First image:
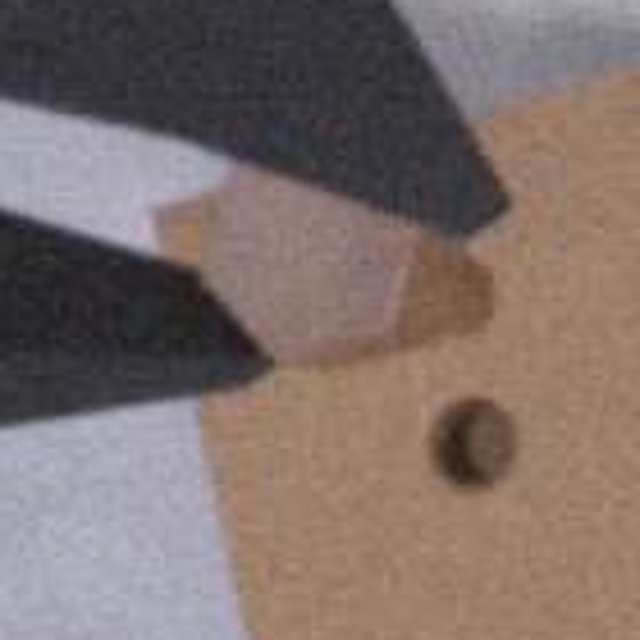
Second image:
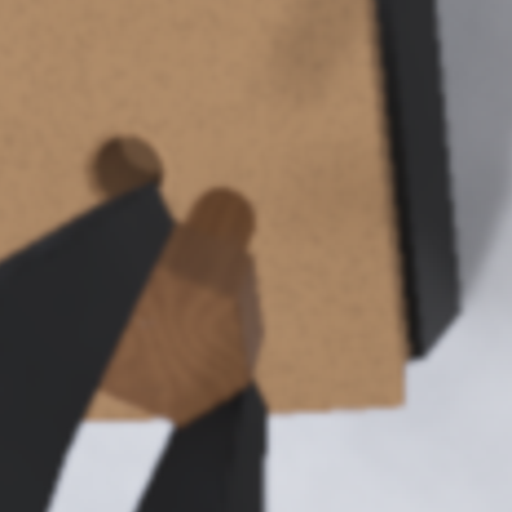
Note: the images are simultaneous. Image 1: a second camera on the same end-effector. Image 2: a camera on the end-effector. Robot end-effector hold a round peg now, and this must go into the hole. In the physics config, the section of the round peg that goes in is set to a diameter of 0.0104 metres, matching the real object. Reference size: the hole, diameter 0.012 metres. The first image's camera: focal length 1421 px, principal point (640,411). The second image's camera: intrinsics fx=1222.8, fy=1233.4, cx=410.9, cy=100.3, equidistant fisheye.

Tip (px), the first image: (456,296)
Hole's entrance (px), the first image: (467,440)
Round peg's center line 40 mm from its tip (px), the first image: (329,254)
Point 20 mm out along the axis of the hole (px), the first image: (416,441)
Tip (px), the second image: (222,219)
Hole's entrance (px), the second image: (127,172)
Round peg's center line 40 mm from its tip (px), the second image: (173,329)
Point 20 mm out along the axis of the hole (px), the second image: (95,213)
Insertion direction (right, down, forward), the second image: [0.01, -0.24, 0.97]
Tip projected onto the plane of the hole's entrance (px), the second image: (232,199)
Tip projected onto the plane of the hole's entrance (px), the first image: (479,304)

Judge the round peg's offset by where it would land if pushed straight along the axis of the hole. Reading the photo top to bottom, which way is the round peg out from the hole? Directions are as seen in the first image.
Toward the top

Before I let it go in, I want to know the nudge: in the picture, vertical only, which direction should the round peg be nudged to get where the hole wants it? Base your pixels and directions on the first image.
Down

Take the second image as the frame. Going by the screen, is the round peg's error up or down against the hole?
The error is down on the screen.

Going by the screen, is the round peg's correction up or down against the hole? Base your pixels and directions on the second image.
The correction is up on the screen.

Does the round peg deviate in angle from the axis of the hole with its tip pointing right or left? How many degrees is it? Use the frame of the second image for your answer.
Left, 0.2 degrees
